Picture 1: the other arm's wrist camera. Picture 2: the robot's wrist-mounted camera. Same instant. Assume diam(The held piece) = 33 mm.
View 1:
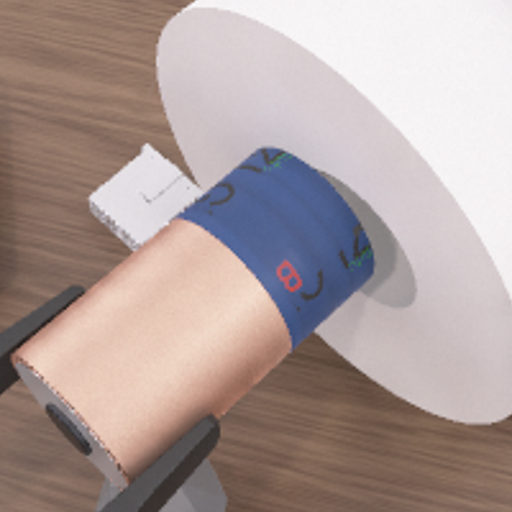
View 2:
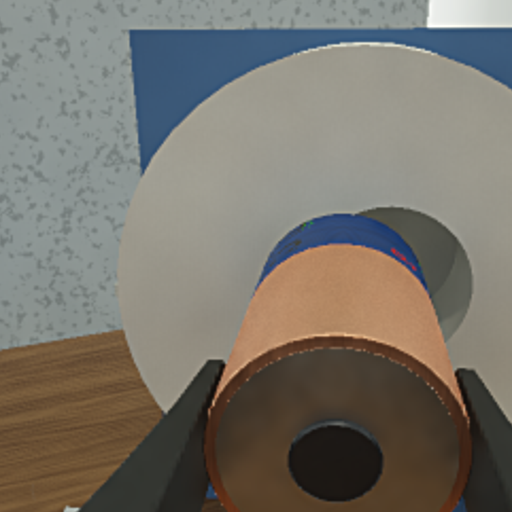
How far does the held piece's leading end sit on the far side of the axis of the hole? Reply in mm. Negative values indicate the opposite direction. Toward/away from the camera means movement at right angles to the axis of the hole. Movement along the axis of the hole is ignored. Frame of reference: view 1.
3.9

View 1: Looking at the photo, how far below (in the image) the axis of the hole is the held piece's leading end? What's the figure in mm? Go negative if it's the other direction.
-8.3

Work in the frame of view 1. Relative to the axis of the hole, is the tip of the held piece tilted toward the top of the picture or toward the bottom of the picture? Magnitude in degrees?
up, 1 deg

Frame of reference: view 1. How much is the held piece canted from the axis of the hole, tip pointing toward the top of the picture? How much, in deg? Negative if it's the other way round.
1
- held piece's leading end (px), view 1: [312, 215]
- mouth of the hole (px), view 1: [350, 239]
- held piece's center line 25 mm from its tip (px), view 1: [218, 297]
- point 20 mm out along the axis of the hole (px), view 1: [274, 305]
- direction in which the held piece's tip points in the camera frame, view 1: [0.72, -0.63, 0.30]
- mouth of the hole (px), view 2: [387, 289]
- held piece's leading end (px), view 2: [341, 294]
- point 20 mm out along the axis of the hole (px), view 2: [389, 327]
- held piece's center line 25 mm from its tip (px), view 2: [339, 343]
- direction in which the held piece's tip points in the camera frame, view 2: [0.09, -0.42, 0.90]
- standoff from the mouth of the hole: 1.3 mm
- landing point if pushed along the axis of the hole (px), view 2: [341, 292]
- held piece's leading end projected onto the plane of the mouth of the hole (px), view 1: [316, 211]
